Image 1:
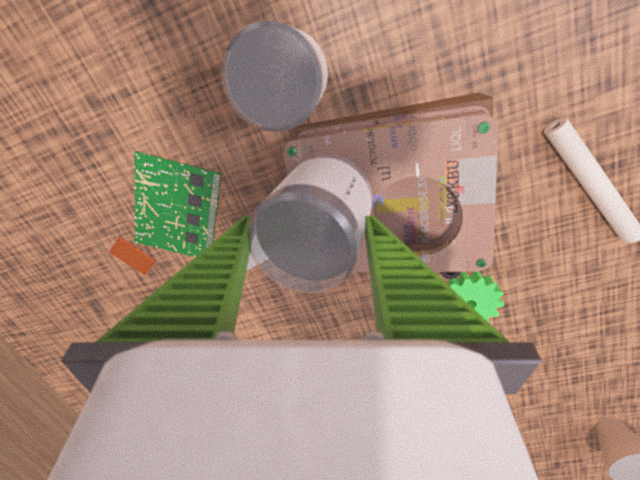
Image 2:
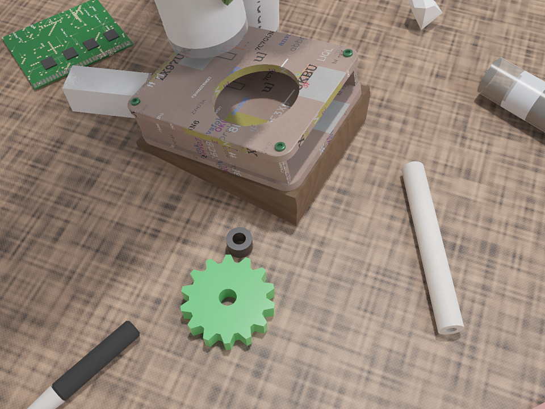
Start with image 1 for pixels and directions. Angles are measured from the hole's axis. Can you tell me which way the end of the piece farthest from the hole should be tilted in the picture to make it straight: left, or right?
Left

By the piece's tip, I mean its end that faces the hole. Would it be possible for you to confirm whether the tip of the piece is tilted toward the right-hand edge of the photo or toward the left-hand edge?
It is tilted toward the left-hand edge.

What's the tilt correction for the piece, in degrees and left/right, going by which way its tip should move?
2° right

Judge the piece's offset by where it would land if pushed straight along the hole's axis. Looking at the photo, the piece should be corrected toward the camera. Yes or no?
No

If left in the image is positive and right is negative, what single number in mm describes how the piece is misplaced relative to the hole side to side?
+43.5 mm

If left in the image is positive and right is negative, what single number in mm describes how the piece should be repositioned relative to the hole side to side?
-43.5 mm

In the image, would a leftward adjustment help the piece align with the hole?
No

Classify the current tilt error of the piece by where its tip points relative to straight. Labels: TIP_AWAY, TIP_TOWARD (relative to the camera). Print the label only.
TIP_AWAY

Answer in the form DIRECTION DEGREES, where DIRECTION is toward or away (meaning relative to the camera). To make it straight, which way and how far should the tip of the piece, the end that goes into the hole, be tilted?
toward 2

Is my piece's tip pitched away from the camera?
Yes.
